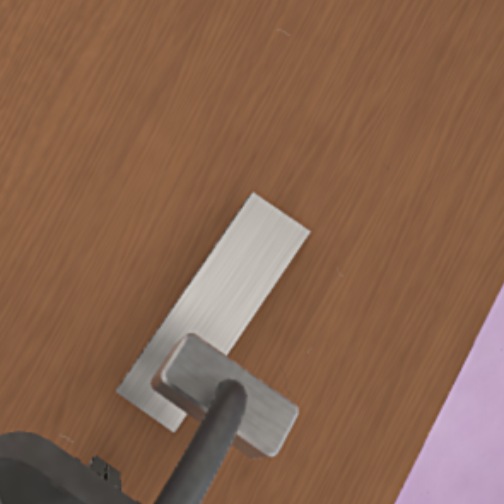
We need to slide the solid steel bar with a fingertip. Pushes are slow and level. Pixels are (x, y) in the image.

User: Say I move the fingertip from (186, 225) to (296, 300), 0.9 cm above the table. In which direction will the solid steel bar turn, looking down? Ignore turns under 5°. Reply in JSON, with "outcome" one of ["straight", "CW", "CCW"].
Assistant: {"outcome": "CW"}
